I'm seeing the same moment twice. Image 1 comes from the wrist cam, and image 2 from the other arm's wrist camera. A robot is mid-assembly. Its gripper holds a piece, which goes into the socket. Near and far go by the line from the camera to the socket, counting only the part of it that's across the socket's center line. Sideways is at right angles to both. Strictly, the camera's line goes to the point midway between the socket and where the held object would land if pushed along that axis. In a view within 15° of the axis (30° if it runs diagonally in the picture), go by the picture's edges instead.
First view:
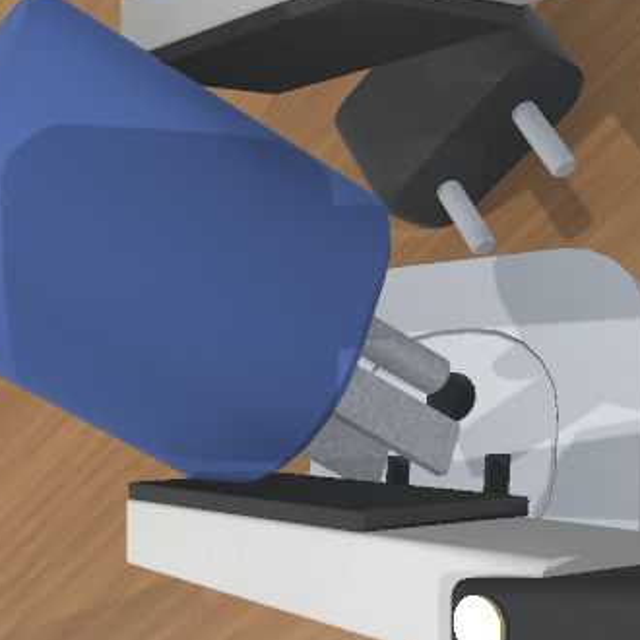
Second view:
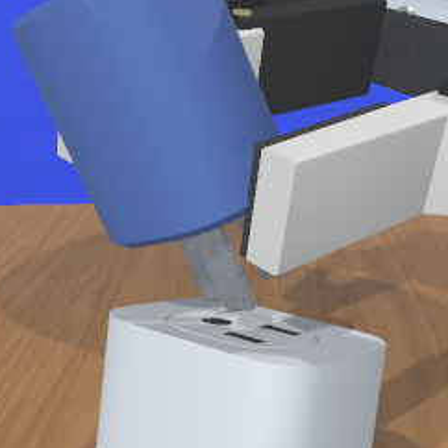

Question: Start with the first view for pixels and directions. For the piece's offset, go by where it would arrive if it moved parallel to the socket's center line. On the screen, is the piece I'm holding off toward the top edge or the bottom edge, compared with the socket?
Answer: top

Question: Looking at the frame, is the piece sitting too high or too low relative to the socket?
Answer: Too high

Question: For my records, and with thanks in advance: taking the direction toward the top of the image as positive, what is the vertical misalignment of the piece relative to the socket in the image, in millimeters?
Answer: +2 mm

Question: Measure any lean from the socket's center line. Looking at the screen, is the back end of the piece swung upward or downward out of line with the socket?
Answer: upward

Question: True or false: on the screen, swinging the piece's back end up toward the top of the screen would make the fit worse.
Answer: True

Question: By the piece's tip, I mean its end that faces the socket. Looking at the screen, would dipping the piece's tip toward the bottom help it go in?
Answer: No

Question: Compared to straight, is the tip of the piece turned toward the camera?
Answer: Yes

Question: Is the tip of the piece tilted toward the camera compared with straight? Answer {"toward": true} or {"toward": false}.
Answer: {"toward": true}

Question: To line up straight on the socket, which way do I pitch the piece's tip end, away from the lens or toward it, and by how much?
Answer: Away from the lens, 30°
